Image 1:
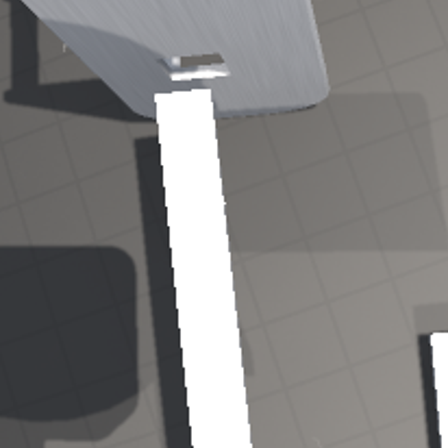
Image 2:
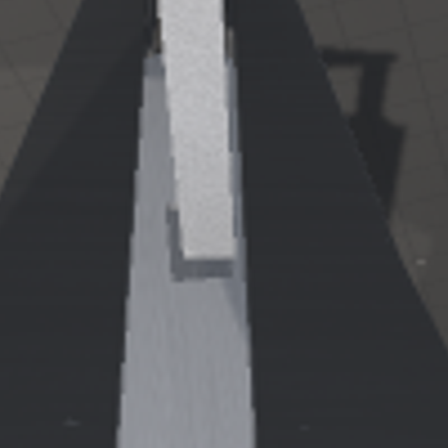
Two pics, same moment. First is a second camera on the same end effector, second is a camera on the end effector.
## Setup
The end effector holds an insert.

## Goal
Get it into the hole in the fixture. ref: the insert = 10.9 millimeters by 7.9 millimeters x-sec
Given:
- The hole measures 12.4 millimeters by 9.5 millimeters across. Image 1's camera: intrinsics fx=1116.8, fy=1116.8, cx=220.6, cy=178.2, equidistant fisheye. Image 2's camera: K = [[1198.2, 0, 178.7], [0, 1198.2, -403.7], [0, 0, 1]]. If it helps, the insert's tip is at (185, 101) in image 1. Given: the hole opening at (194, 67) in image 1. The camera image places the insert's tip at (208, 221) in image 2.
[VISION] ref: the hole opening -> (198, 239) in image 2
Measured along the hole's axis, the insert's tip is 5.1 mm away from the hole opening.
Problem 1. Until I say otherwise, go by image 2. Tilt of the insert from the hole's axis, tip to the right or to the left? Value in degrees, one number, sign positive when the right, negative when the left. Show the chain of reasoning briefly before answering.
Tip at (208, 221)
50 mm back along its center line: (194, 19)
If it were straight, that would be at (214, 17)
The difference has a component of 20.0 px to the left
At about 7.44 px/mm, that's 20.0 / 7.44 = 2.7 mm
Its back end leans asin(2.7 / 50) = 3° that way, so its tip points to the right
Final answer: +3

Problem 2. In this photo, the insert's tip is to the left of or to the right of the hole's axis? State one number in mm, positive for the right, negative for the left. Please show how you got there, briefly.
Tip at (208, 221), hole at (198, 239)
Gap along the axis ≈ 5.1 mm
Pushed straight in, it lands at (208, 239)
Its miss has a component of 10.4 px to the right
Scale that way ≈ 6.26 px/mm
Offset = 10.4 / 6.26 = 1.7 mm
Final answer: +1.7
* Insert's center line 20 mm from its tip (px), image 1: (199, 233)
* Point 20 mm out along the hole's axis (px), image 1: (201, 199)
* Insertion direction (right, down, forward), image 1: [-0.06, -0.98, 0.17]
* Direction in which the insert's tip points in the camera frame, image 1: [-0.11, -0.98, 0.18]
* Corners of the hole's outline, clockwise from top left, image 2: (165, 204), (222, 199), (232, 276), (172, 282)
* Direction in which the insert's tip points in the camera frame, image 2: [0.05, 0.83, 0.55]
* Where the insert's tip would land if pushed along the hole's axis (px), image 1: (183, 68)

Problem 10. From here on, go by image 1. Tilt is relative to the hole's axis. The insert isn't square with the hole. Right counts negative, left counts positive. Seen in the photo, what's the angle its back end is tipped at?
-3°

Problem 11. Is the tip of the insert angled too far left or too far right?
Too far left
